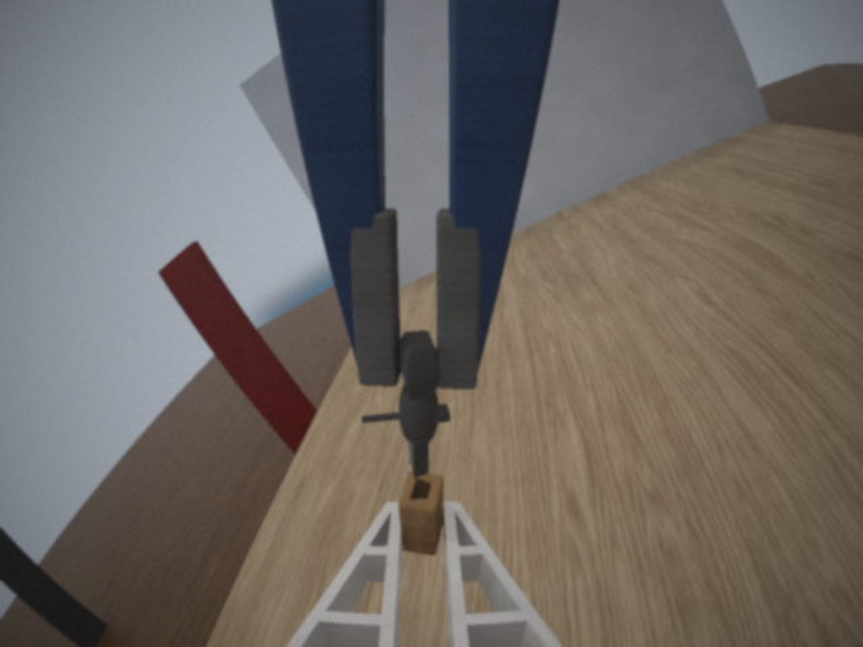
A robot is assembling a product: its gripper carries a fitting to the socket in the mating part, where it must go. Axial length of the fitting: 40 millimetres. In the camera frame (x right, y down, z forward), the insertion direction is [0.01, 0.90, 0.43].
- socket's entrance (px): (421, 489)
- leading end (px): (419, 467)
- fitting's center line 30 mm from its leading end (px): (418, 376)
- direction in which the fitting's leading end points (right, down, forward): [-0.01, 0.89, 0.45]
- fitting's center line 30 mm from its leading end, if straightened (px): (415, 374)
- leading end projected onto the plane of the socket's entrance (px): (420, 493)
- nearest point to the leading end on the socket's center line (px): (420, 463)
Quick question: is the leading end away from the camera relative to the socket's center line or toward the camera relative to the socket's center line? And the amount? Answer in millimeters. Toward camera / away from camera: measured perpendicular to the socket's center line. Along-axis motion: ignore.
toward, 2 mm
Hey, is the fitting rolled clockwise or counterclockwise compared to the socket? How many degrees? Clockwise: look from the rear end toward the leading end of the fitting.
counterclockwise, 22°
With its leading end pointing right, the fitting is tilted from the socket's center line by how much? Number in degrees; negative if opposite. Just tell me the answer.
-1
